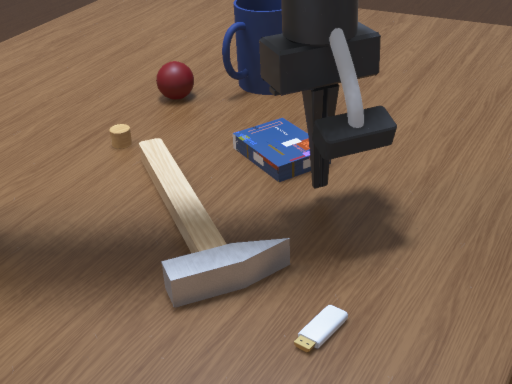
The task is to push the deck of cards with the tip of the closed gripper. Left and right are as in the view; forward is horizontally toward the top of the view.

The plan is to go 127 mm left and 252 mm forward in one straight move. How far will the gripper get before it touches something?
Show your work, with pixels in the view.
Path of the gripper's tip: (320, 186) to (208, 91)
Height above the table: 12 mm to 12 mm
After 46 mm, a finger hits the deck of cards at (290, 162).
Answer: About 46 mm
